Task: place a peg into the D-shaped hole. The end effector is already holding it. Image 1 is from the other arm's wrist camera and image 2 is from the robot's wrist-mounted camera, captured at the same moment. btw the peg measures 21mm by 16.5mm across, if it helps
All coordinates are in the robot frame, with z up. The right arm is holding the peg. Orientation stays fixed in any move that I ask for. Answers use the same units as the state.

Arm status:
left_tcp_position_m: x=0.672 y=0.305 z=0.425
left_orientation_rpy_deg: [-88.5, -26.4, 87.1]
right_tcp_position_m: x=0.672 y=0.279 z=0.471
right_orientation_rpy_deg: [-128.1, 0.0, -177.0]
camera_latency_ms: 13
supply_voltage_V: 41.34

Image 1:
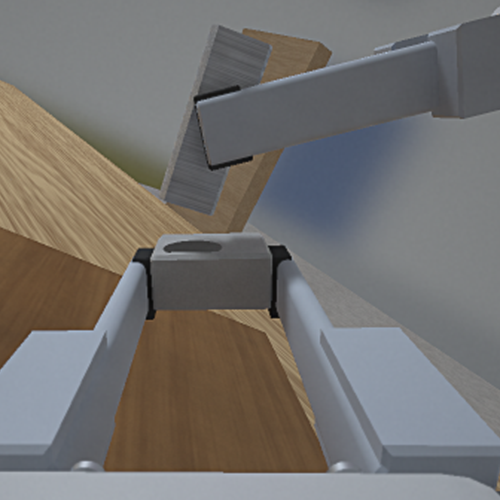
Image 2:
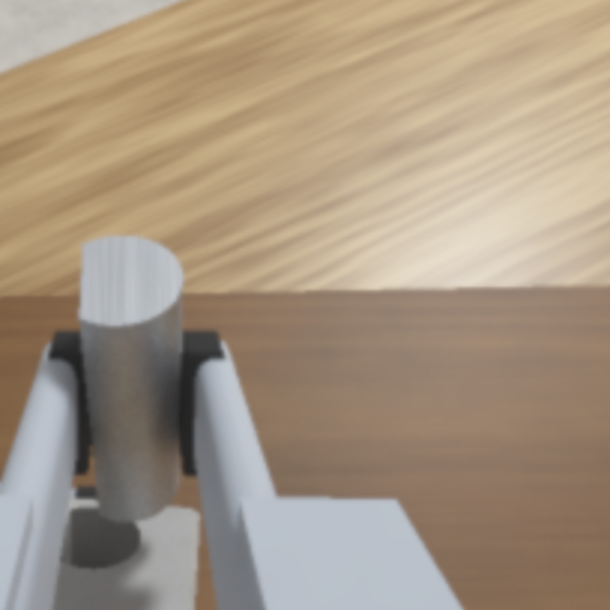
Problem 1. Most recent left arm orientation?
[-88.5, -26.4, 87.1]
